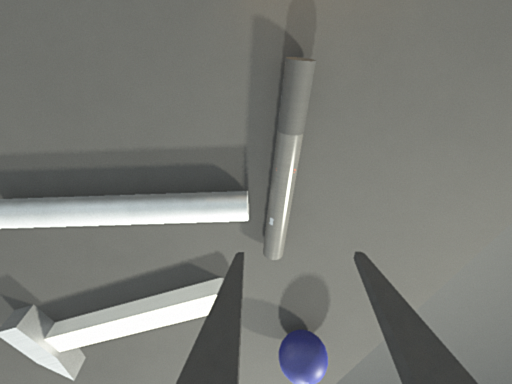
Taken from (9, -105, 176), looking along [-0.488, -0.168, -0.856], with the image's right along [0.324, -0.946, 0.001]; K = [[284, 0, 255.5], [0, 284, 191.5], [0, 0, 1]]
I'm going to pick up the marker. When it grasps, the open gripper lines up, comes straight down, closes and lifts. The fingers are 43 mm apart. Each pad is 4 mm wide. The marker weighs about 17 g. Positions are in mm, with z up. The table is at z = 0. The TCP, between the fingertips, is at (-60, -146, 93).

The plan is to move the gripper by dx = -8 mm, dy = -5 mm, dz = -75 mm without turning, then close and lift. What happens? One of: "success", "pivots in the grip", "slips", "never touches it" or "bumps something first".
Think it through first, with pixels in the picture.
Open fingertips: (251, 181) and (319, 181)
Their height above the table: 18 mm
Way in: clear.
Between the pads: nothing. They close 2 mm short of it.
Answer: never touches it
